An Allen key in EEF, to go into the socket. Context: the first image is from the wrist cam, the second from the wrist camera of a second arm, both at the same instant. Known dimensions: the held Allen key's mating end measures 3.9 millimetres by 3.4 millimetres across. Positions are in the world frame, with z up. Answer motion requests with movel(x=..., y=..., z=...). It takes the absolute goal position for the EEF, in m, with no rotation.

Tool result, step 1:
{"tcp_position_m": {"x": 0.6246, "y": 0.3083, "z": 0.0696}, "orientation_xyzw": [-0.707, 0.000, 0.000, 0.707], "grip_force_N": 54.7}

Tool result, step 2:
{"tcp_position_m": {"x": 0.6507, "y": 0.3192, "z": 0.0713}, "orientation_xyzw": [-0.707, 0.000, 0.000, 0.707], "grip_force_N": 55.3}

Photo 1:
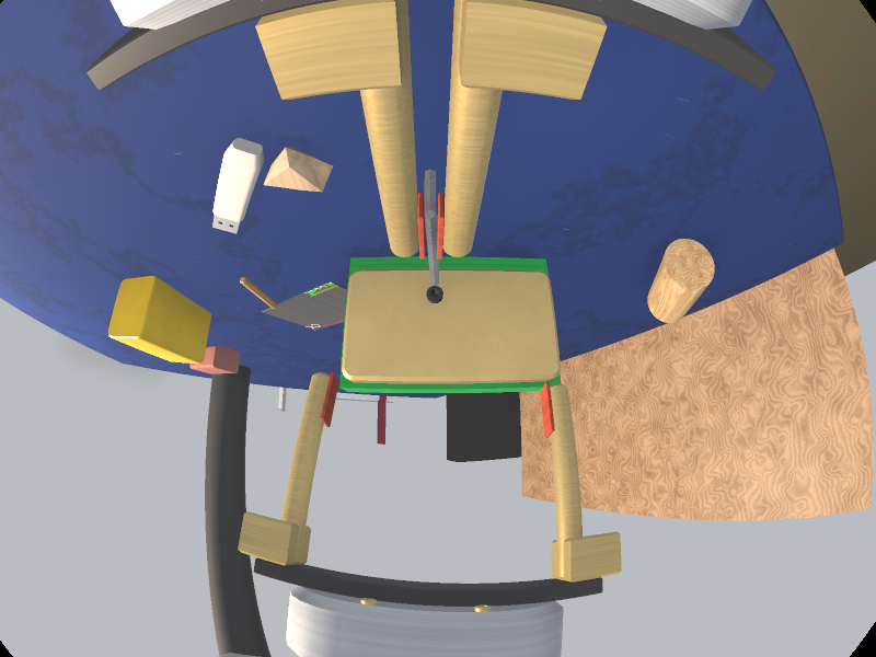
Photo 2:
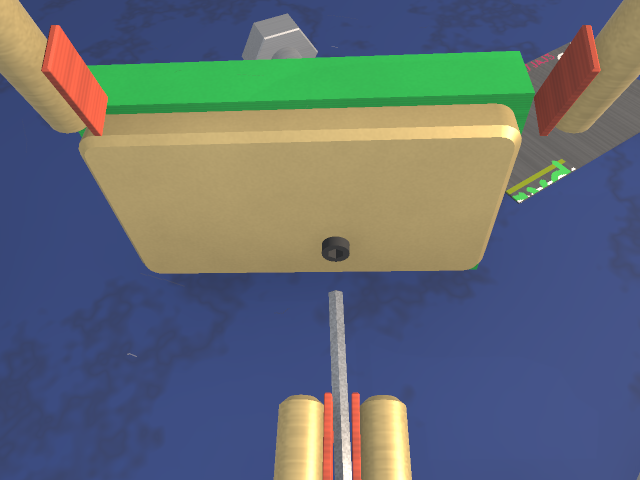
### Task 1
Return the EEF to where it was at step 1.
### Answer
movel(x=0.6246, y=0.3083, z=0.0696)
